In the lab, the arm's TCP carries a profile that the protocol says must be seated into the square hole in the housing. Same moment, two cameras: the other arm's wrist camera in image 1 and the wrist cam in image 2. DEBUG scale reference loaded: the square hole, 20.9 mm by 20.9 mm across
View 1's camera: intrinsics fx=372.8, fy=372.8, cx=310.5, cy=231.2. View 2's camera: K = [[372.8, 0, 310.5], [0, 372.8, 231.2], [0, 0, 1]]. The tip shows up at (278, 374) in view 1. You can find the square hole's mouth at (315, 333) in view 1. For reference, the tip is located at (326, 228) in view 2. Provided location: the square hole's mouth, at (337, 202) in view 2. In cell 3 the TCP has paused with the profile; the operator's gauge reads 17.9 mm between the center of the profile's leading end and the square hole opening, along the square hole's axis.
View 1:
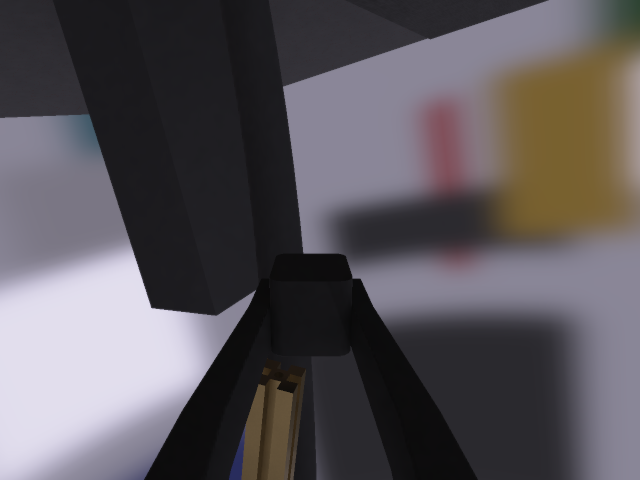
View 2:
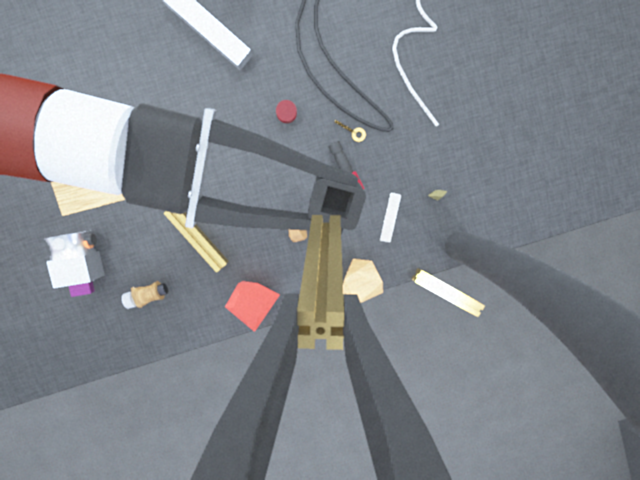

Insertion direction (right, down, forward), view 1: [0.00, -0.98, -0.22]
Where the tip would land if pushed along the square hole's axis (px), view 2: (325, 221)
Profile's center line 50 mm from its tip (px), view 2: (324, 260)
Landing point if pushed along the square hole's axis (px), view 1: (278, 338)

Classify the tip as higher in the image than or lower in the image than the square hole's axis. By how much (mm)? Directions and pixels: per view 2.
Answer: Lower, 14.9 mm
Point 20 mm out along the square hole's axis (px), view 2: (338, 208)
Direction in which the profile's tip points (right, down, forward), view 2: [0.06, -0.40, 0.92]
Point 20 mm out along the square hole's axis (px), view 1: (315, 373)
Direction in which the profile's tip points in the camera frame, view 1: [0.11, -0.97, -0.21]
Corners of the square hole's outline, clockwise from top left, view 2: (327, 185), (354, 192), (346, 218), (320, 211)

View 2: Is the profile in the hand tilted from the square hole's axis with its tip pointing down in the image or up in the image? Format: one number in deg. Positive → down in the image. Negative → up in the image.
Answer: -6

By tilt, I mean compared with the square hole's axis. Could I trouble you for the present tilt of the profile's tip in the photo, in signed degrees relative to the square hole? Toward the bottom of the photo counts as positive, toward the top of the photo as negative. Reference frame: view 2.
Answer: -6°
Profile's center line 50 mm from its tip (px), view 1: (269, 467)

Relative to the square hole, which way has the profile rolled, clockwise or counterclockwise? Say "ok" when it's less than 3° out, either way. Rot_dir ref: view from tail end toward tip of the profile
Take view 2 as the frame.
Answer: Counterclockwise

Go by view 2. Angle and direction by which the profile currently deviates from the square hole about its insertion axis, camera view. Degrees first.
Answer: 15° counterclockwise

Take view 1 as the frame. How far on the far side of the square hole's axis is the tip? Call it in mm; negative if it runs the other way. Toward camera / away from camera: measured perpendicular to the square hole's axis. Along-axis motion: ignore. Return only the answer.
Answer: -3.7

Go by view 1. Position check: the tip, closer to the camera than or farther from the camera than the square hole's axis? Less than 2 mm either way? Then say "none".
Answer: Closer
